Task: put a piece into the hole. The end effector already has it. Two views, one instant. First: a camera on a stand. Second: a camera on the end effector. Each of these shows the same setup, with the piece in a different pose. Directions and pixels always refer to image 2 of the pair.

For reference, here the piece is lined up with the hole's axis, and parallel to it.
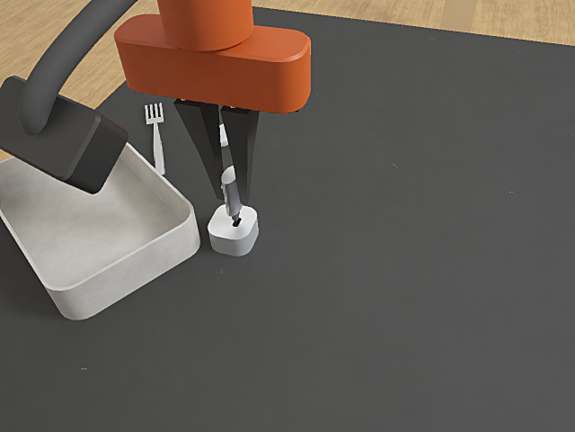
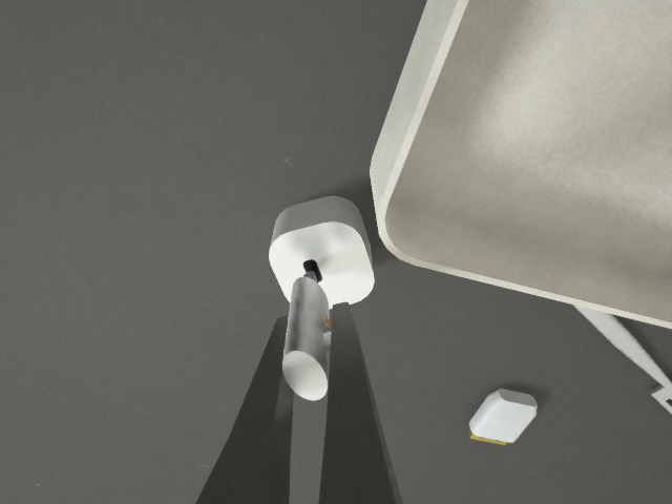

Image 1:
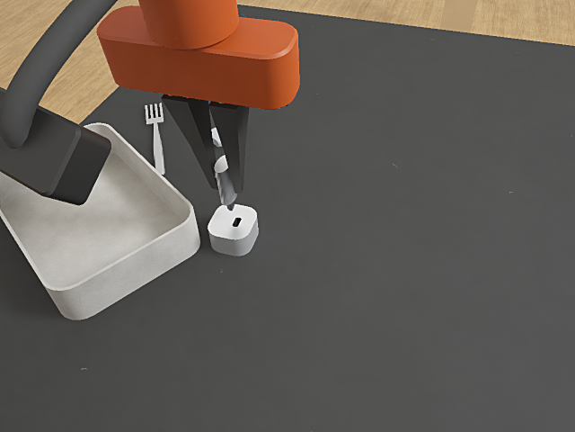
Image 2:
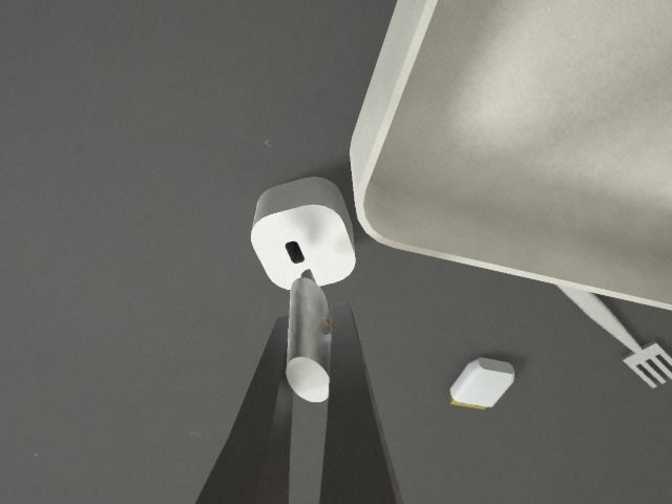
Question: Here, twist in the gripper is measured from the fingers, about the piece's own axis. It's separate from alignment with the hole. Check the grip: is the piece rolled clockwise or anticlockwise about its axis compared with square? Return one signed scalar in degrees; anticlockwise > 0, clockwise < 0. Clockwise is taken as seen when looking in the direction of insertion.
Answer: 0
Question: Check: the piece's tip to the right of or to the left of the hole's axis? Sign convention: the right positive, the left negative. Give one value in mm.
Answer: 6.0
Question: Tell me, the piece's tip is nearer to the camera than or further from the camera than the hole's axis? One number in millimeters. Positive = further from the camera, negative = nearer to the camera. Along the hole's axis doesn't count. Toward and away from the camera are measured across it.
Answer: 2.0
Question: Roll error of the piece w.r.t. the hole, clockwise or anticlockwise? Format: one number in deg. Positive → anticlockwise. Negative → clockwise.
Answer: 0
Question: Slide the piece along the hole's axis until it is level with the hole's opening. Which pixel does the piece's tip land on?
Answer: (310, 257)

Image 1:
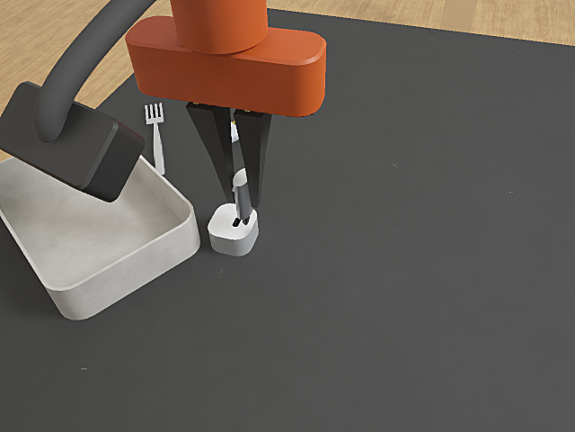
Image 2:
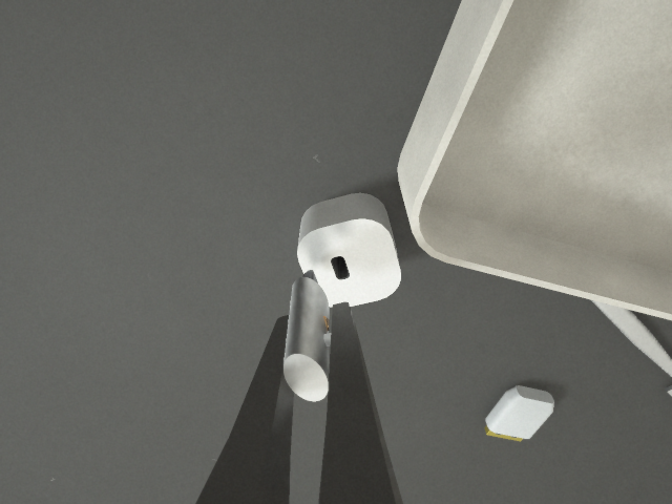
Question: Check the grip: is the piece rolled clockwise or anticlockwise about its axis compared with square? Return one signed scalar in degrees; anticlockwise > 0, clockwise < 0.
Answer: 0
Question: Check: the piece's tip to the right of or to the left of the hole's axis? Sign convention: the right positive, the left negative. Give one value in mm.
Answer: -10.6
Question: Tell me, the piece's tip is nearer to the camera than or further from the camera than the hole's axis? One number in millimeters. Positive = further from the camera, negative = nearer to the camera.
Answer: 0.4
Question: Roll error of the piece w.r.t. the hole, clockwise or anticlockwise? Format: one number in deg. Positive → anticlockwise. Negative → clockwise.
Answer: 0
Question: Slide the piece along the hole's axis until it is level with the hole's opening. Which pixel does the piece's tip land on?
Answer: (312, 268)
